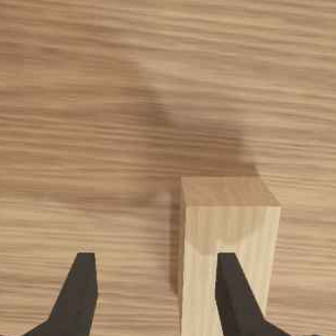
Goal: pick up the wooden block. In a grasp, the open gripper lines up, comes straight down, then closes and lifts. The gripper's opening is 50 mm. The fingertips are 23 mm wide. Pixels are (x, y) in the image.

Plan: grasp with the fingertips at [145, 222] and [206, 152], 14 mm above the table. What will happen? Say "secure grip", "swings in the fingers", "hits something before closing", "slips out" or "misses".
slips out
